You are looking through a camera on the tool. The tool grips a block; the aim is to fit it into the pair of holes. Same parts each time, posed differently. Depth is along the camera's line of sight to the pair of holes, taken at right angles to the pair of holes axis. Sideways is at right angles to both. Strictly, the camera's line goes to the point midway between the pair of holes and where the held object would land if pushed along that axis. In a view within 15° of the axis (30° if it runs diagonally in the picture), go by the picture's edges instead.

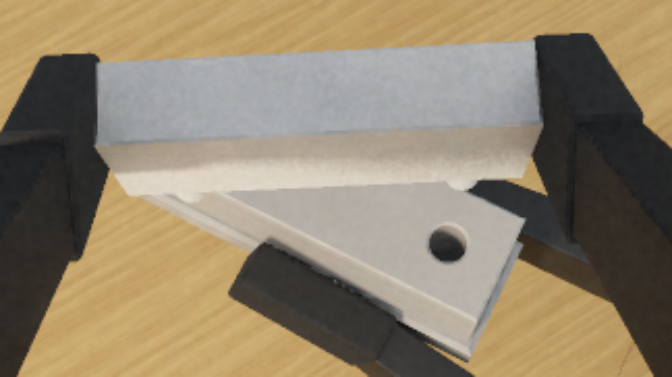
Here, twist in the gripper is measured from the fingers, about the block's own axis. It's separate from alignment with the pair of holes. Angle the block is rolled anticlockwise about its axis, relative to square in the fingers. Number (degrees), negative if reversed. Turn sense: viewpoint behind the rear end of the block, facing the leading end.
0

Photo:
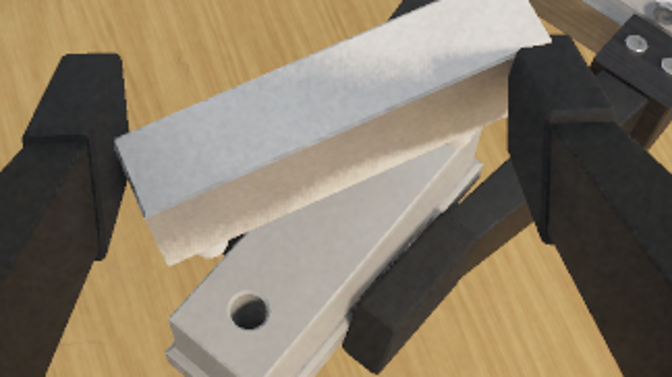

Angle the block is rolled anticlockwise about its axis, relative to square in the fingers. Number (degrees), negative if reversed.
23

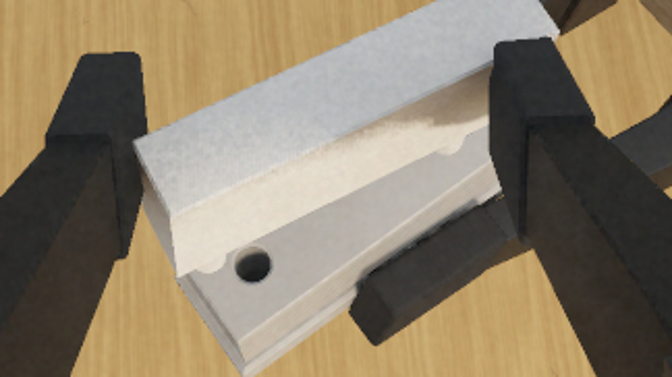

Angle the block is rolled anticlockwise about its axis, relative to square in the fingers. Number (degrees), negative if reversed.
27

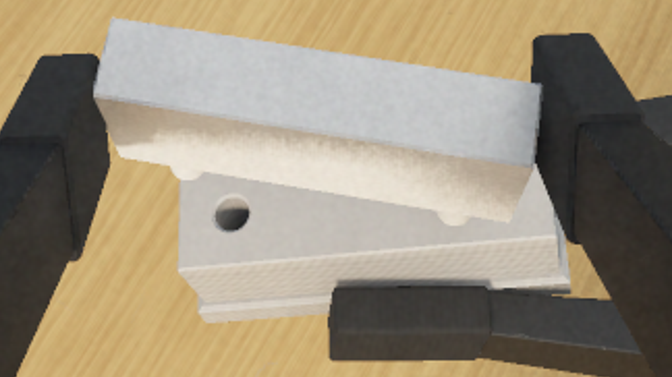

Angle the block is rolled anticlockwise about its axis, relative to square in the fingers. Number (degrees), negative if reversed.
-12

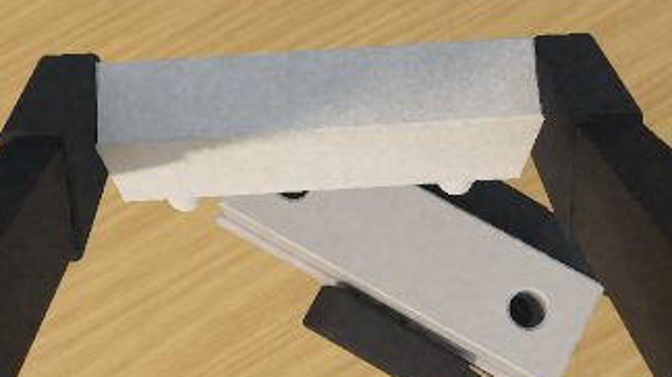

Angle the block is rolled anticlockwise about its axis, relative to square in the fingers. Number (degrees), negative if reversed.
1
